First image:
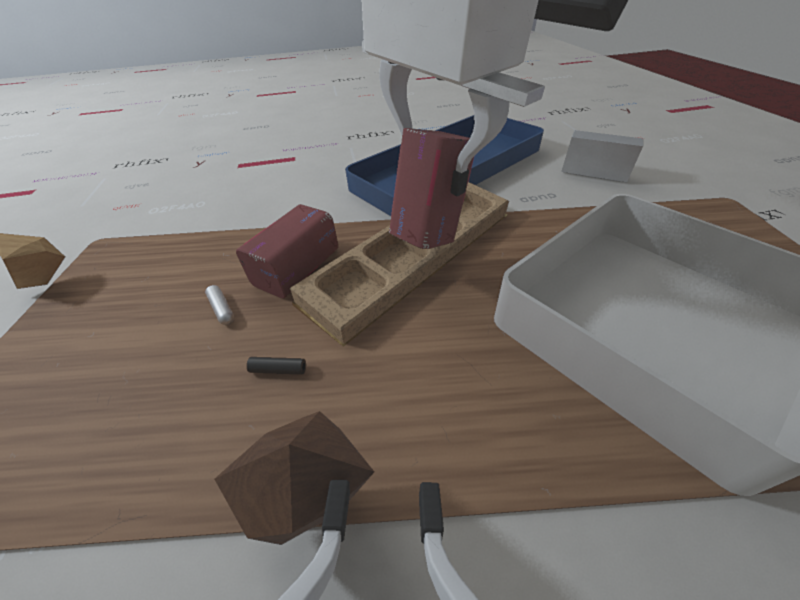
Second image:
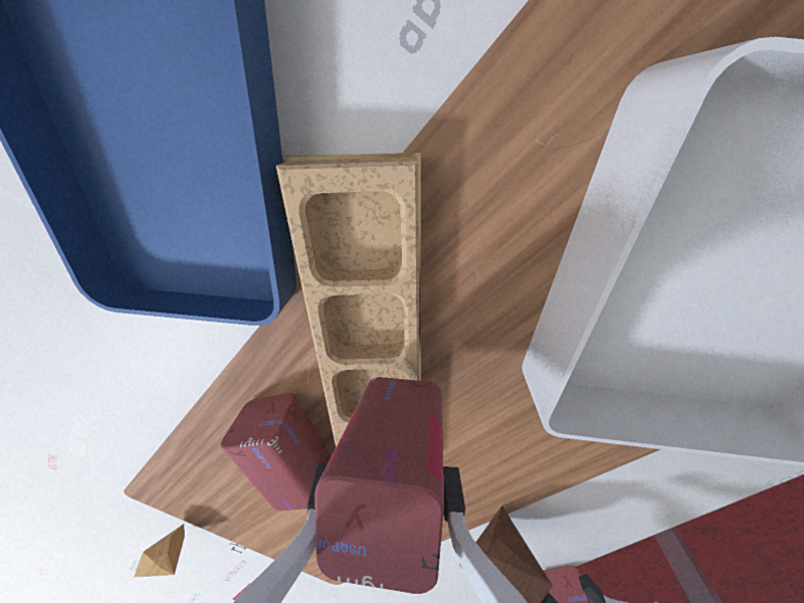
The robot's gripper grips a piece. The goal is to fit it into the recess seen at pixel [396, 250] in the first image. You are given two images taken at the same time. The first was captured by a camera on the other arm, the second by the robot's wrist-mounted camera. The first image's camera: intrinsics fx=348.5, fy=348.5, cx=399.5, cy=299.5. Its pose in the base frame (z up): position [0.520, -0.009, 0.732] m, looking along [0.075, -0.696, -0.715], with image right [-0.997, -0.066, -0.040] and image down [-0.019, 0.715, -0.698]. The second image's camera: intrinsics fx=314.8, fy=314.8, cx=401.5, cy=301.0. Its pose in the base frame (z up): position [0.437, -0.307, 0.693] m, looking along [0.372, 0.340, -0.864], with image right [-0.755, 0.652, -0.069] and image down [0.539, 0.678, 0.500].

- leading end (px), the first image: (421, 237)
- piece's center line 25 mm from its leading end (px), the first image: (428, 202)
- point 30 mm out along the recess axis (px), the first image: (396, 216)
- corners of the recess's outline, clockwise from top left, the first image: (360, 250), (395, 228), (431, 249), (397, 274)
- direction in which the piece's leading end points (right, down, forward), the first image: [-0.15, 0.86, 0.50]
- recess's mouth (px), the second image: (372, 397)
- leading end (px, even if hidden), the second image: (403, 413)
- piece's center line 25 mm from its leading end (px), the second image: (396, 445)
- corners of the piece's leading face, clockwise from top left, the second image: (368, 376), (441, 383), (436, 449), (367, 440)
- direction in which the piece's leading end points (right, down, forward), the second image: [0.12, -0.20, 0.97]
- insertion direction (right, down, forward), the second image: [0.00, -0.50, 0.87]
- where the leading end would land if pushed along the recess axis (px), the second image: (403, 387)
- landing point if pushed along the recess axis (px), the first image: (420, 255)

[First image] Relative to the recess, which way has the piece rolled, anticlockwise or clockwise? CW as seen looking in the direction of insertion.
clockwise

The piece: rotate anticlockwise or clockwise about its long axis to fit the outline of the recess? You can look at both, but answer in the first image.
anticlockwise

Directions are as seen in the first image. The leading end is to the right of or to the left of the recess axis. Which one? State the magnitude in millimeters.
18 mm right

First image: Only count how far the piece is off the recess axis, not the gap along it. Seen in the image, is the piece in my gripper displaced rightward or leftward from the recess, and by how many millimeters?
Rightward, 18 mm

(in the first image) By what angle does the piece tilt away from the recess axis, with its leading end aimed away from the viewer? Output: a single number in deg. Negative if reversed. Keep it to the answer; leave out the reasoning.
-19

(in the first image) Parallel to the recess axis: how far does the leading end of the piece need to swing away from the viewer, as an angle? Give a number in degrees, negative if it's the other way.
+19

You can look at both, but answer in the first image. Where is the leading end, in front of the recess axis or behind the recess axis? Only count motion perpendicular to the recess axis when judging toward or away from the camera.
in front

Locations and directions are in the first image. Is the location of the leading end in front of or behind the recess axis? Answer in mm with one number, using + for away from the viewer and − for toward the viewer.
-6

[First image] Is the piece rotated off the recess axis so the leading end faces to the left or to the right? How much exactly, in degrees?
7° left

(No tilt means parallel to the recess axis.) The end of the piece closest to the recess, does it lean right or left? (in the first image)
It leans left.

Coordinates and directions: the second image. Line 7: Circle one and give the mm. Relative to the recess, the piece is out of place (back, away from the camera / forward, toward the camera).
Forward, toward the camera, 9 mm

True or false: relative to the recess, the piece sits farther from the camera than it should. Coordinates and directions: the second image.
False

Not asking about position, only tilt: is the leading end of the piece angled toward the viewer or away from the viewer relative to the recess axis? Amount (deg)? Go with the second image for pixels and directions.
18° away

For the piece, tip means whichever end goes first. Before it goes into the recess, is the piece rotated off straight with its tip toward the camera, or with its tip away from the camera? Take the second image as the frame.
It's rotated with its tip away from the camera.
